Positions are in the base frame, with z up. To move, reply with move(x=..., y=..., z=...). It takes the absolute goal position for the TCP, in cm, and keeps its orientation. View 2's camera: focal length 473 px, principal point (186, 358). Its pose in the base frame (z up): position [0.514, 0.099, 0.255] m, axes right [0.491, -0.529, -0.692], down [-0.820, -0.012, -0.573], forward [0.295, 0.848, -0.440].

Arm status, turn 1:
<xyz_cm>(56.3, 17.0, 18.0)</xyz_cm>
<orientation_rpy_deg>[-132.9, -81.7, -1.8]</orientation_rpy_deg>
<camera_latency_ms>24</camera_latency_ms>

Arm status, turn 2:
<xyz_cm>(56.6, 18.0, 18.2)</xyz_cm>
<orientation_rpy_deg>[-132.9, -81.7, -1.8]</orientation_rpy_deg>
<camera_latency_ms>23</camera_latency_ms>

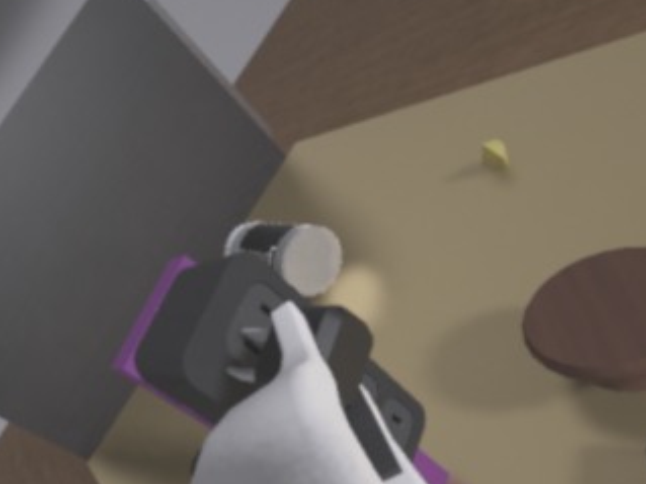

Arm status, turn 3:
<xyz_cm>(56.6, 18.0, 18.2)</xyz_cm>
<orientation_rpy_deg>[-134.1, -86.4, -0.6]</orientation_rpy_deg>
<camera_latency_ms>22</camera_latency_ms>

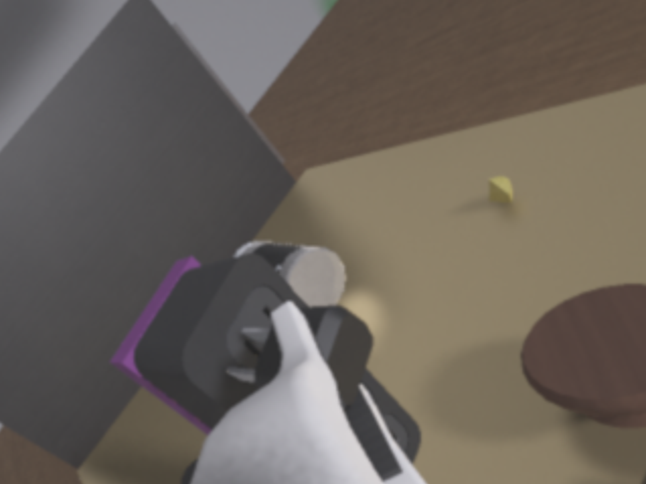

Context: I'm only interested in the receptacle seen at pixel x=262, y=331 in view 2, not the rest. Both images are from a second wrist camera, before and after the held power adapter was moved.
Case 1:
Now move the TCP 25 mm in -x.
move(x=54.1, y=18.0, z=18.2)
